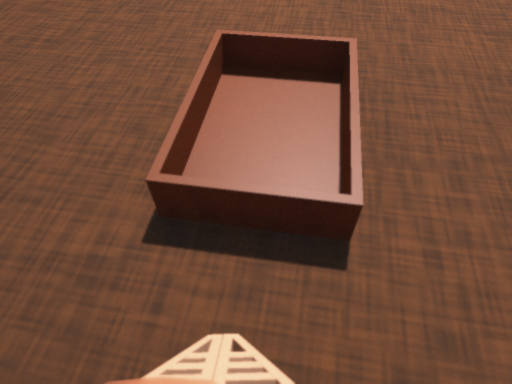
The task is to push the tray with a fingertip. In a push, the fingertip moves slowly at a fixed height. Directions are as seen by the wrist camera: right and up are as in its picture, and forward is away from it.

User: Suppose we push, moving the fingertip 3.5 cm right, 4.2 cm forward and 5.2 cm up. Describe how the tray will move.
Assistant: It slides, and turns counterclockwise by about 15° (seen from above).
